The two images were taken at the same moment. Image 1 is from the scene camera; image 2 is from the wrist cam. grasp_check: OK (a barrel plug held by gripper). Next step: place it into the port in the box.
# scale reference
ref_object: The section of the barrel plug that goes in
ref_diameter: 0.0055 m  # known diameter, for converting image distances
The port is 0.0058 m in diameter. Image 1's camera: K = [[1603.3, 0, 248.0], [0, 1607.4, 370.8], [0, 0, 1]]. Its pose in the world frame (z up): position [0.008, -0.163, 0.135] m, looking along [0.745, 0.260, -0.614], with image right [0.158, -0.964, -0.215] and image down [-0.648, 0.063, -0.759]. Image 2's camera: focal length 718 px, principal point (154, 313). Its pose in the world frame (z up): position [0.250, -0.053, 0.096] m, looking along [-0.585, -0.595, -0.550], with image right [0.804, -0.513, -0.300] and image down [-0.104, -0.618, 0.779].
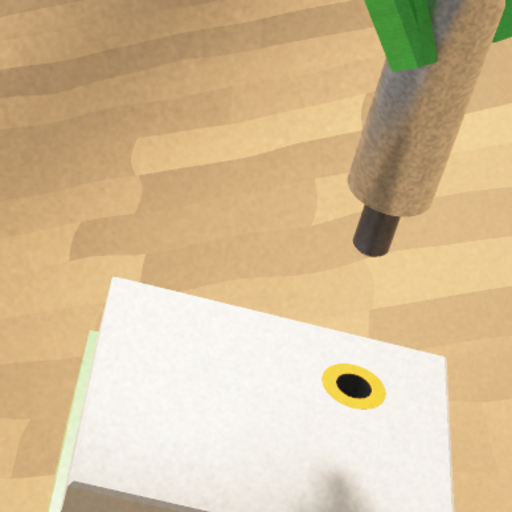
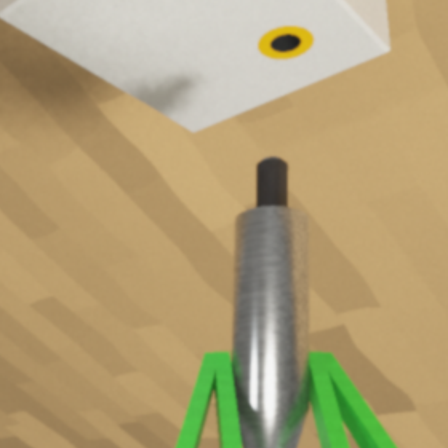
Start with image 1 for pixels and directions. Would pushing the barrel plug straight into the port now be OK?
Not yet. Tilt the barrel plug's back end 3° away from the camera, pivoting on its tip. Shift the barrel plug 5.3 mm right and 1.8 mm away from the camera. Then guide it straight in.
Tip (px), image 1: (369, 248)
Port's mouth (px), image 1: (353, 386)
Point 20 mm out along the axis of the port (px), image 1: (392, 288)
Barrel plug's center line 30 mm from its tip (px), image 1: (429, 75)
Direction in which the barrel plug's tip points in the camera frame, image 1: [-0.22, 0.72, 0.66]
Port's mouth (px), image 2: (285, 43)
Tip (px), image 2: (272, 161)
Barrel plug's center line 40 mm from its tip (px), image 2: (269, 389)
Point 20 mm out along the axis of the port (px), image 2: (290, 139)
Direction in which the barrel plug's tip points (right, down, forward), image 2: [0.05, -0.97, 0.25]
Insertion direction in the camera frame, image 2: [0.00, -0.97, 0.25]
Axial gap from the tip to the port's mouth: 26.2 mm
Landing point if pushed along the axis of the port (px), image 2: (266, 30)
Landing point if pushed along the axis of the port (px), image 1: (319, 380)

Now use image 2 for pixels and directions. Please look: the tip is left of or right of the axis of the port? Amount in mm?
Left, 3.4 mm

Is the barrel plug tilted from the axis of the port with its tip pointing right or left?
Right

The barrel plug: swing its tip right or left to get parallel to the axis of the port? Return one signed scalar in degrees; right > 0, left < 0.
-3
